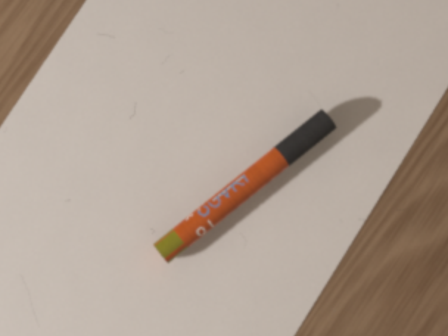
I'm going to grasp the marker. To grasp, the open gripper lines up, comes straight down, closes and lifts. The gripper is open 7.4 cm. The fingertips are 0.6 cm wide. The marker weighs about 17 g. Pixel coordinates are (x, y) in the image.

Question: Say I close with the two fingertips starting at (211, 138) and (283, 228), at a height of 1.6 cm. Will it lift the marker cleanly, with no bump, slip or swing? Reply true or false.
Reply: false
